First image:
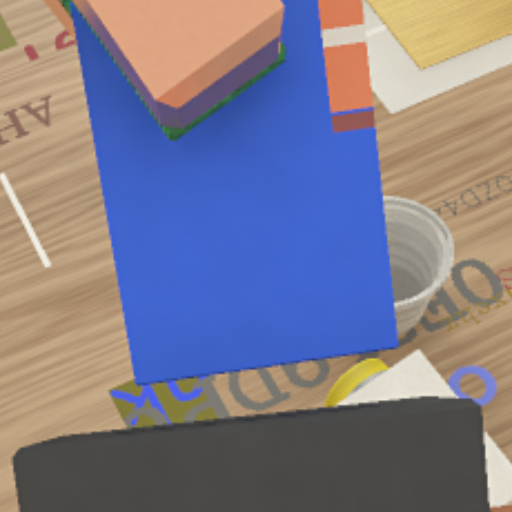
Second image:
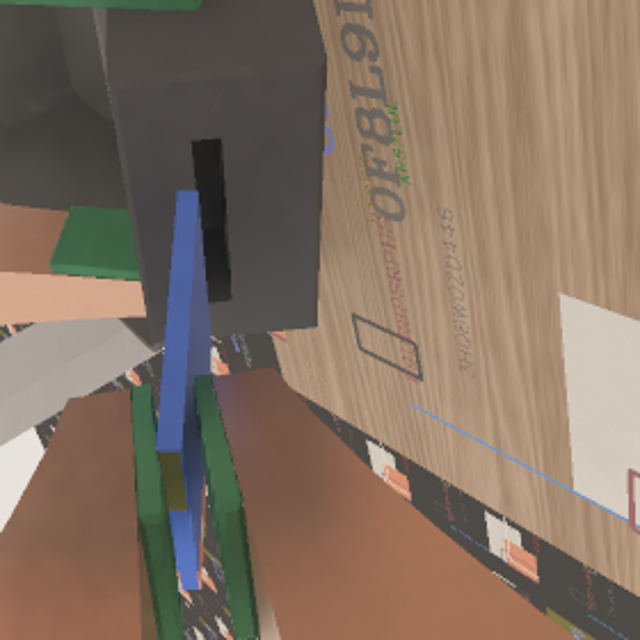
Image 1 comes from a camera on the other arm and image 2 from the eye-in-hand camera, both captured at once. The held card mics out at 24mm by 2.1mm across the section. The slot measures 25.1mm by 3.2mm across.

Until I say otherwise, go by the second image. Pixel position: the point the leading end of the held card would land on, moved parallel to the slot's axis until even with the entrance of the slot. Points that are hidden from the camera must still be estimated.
[193, 243]
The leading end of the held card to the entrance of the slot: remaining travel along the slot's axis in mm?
5 mm
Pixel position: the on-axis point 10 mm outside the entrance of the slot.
[220, 294]
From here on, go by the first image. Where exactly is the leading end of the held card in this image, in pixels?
[266, 366]
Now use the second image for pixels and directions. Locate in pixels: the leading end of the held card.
[196, 273]
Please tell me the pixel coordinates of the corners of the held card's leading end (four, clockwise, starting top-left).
[177, 189], [198, 189], [212, 344], [194, 344]
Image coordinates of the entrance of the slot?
[213, 227]
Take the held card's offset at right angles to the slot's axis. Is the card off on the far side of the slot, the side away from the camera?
Yes
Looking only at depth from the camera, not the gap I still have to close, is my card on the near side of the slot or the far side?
It's on the far side.
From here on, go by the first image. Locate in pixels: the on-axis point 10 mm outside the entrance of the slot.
[237, 312]
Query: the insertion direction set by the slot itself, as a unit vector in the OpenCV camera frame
[0.11, 0.99, 0.13]
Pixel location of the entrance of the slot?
[248, 419]
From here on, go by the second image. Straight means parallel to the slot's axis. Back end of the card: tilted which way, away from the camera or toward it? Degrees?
Toward the camera, 2°
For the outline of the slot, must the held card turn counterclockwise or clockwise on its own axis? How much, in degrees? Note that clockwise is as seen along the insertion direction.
0 degrees
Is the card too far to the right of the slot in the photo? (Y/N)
N
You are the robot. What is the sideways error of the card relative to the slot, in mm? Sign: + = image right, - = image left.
-2 mm
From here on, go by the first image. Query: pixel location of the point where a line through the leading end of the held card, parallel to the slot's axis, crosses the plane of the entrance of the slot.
[272, 417]
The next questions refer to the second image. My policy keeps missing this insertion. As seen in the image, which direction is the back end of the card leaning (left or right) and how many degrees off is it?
Left, 6 degrees
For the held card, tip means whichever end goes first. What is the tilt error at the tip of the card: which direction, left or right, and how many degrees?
Right, 6°
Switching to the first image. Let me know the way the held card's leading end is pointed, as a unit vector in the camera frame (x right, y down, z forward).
[0.14, 0.96, 0.24]
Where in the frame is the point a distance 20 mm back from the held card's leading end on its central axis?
[234, 135]
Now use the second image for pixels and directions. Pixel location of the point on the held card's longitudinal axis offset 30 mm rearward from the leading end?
[182, 508]
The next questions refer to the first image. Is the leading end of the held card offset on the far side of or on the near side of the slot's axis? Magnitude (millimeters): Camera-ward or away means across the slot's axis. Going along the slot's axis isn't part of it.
near side, 2 mm
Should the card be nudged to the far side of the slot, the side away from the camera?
Yes
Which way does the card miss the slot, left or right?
right
